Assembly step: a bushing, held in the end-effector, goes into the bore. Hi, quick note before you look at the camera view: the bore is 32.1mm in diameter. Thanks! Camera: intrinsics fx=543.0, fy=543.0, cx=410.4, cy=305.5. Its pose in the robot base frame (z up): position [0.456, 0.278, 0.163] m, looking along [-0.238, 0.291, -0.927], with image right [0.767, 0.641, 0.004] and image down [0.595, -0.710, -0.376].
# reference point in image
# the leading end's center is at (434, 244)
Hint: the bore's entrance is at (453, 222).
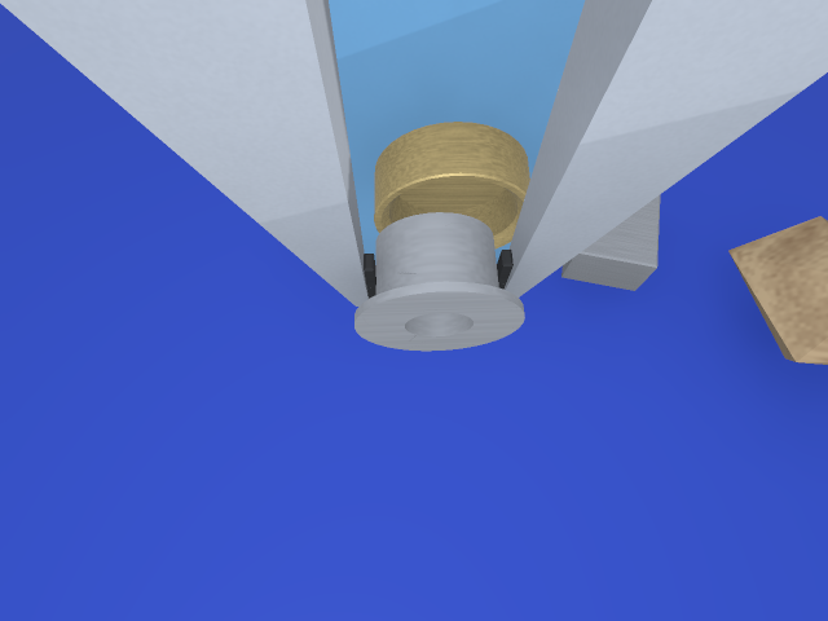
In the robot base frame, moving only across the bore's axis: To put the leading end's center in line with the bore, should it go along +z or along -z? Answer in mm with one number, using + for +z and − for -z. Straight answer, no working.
-7
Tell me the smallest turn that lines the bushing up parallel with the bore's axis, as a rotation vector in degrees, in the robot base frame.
[0, 0, -1]
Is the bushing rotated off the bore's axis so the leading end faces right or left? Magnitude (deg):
left, 1 degree
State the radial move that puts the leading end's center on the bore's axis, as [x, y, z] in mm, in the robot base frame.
[4.0, 3.5, -6.9]
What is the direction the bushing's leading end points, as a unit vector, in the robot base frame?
[-0.67, 0.74, 0.00]
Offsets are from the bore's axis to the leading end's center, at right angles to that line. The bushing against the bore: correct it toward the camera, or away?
away
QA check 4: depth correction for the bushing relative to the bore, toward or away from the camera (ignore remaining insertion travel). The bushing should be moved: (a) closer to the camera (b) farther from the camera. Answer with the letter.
b
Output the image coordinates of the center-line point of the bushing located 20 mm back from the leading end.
(439, 325)
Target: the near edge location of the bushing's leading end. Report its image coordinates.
(431, 212)
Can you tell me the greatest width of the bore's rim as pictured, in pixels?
129 px
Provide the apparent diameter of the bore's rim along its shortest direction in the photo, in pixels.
67 px
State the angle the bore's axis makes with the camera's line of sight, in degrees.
59 degrees
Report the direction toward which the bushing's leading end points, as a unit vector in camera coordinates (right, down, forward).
[-0.04, -0.93, 0.38]
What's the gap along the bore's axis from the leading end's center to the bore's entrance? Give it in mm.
10 mm
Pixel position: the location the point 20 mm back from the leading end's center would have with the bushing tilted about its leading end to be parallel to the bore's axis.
(437, 325)
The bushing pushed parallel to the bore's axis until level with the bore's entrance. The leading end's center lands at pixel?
(433, 207)
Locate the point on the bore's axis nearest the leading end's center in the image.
(455, 257)
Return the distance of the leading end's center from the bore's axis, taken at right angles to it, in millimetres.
9 mm
